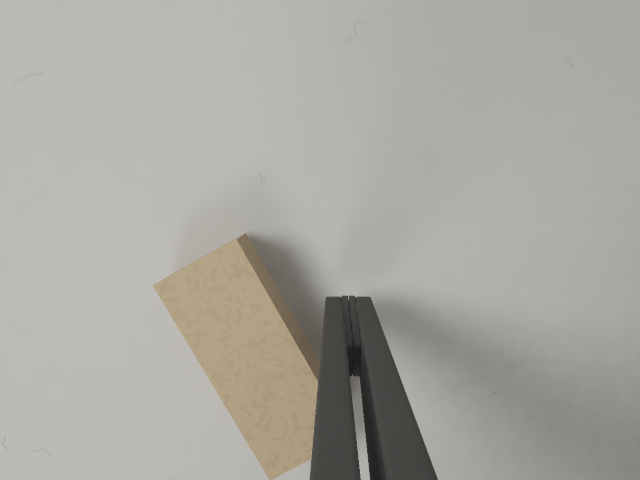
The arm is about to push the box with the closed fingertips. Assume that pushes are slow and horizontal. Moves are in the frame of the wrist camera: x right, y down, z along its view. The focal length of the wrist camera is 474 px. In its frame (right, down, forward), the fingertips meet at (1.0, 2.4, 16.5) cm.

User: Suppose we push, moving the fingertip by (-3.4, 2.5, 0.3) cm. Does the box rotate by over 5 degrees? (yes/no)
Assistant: yes

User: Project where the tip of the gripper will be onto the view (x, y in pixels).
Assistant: (249, 377)

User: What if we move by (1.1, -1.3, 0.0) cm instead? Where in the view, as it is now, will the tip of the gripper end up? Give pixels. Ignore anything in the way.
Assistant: (380, 272)

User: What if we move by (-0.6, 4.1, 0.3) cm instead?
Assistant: (329, 423)

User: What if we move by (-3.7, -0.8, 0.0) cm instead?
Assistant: (242, 286)

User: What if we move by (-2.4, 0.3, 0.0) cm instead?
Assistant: (277, 317)

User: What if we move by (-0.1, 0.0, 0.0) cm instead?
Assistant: (343, 308)
